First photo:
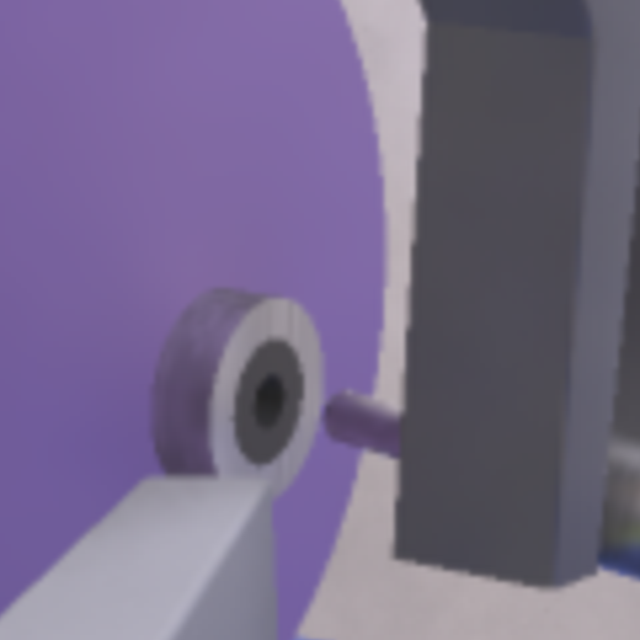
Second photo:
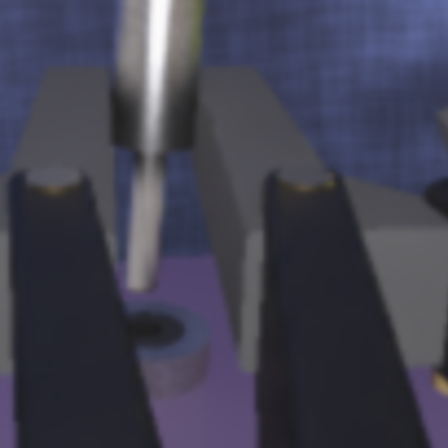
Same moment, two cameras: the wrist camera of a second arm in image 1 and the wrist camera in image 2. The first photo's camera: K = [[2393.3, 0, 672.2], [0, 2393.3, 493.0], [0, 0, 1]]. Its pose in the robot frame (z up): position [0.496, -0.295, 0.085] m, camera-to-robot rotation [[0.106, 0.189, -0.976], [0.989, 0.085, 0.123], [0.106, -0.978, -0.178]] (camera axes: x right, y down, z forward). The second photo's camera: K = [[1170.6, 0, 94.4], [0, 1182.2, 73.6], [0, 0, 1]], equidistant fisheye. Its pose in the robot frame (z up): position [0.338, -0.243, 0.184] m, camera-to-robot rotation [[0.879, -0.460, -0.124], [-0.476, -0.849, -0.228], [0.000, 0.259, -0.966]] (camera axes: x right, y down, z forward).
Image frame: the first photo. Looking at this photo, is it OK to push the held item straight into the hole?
Not yet. Tilt the held item's rear end 6.2° toward the top of the picture, pivoting on its tip. Move the held item 0.5 mm toward the viewer. Then push it straight in.
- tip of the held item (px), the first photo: (334, 412)
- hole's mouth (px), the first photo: (268, 402)
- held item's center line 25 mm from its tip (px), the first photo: (621, 501)
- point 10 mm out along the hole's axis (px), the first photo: (383, 422)
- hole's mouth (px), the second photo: (145, 329)
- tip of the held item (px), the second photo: (141, 289)
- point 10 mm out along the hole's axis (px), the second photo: (146, 254)
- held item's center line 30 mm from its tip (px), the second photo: (157, 40)
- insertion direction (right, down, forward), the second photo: [0.00, 0.97, 0.26]
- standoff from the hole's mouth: 5.5 mm
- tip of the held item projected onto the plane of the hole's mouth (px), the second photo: (140, 329)
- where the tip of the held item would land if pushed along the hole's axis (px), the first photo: (272, 401)
